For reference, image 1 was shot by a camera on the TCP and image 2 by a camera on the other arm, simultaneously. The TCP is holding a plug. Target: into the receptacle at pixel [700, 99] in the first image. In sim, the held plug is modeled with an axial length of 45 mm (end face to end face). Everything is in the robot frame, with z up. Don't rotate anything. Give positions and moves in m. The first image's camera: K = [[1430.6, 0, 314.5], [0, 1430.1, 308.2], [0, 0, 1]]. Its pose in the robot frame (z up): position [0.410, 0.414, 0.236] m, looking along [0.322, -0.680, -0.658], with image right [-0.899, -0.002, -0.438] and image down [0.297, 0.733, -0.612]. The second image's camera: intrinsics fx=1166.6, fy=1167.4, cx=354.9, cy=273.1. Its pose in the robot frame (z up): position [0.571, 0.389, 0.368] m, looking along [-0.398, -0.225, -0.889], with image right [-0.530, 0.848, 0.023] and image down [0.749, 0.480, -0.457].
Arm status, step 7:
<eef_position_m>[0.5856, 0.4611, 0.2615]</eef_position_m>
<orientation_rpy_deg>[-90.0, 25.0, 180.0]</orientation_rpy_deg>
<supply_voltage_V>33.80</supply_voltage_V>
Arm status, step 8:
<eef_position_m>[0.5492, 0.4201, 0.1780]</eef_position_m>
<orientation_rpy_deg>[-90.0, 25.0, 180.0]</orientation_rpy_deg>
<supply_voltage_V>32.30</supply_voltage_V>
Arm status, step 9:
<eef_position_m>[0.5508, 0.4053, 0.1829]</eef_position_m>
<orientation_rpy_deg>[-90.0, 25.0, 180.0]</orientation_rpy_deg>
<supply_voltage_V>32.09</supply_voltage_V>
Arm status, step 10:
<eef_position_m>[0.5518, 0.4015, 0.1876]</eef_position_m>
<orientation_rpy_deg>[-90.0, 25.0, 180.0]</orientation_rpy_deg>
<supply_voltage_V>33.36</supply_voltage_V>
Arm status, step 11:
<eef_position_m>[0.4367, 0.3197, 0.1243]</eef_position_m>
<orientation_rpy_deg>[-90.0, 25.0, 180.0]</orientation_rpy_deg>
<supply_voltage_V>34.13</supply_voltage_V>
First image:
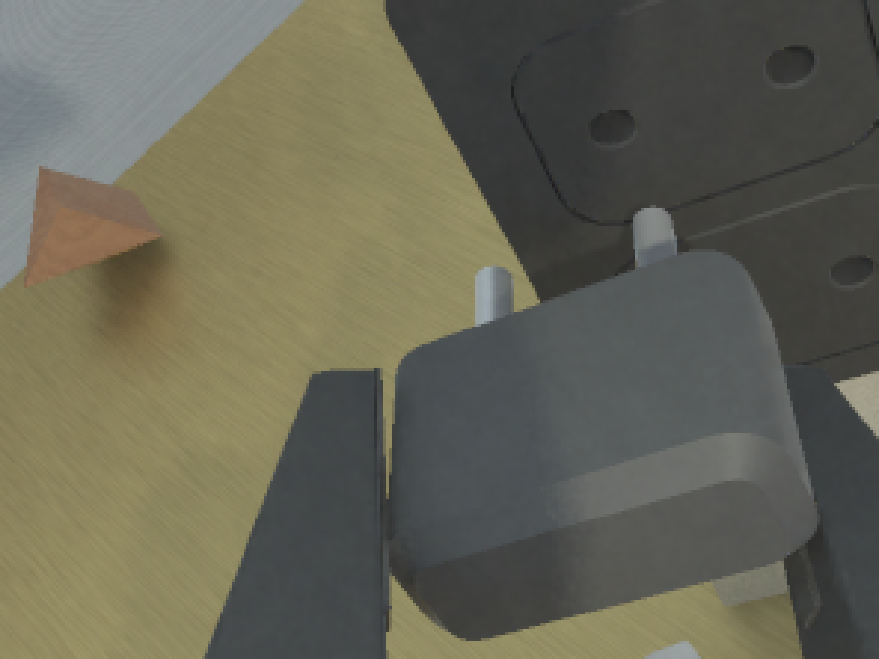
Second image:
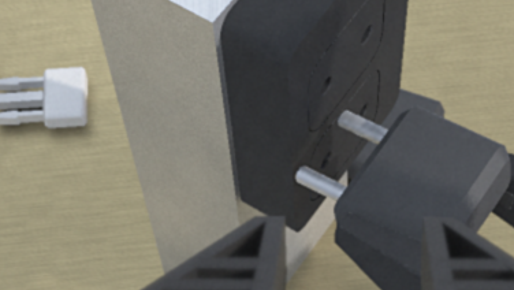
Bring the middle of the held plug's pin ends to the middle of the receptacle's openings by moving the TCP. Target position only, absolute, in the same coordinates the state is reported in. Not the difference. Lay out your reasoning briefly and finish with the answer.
Now at [0.4367, 0.3197, 0.1243]
Move by [-0.0185, -0.0041, 0.0112]
x: 0.4367 - 0.0185 = 0.4182
y: 0.3197 - 0.0041 = 0.3156
z: 0.1243 + 0.0112 = 0.1355
Answer: [0.4182, 0.3156, 0.1355]
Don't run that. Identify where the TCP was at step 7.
[0.5856, 0.4611, 0.2615]
